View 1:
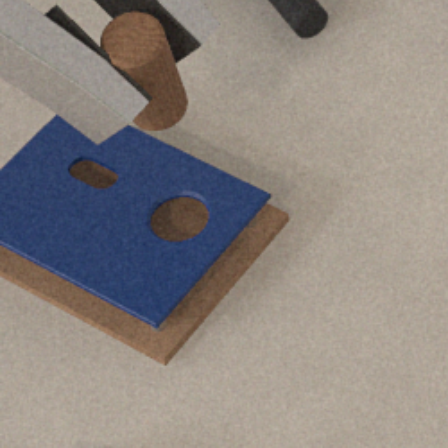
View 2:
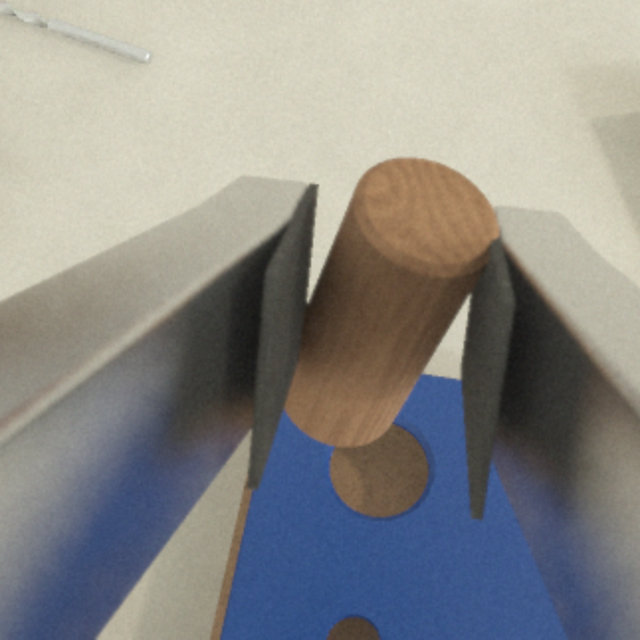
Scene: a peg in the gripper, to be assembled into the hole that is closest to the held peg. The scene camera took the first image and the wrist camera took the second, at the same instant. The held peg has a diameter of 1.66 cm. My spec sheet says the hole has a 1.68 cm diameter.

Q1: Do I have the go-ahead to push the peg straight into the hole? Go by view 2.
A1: No. Tilt the peg's top 13° to the left and 7° toward the viewer, pivoting on its tip. Move the peg 7.3 mm to the right and 5.3 mm away from the viewer. Then guide it straight in.
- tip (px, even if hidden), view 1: (158, 105)
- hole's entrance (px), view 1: (179, 216)
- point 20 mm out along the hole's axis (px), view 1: (168, 172)
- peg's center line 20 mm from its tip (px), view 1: (145, 72)
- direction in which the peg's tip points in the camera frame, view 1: [-0.02, 0.49, 0.87]
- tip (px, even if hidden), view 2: (337, 393)
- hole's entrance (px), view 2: (379, 465)
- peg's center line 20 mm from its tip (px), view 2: (378, 310)
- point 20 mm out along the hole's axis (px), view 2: (386, 417)
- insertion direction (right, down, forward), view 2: [-0.03, 0.60, 0.80]
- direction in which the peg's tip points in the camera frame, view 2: [-0.27, 0.66, 0.70]
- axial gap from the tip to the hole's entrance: 38.5 mm
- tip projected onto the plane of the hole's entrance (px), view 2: (332, 491)
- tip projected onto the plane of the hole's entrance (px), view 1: (178, 191)
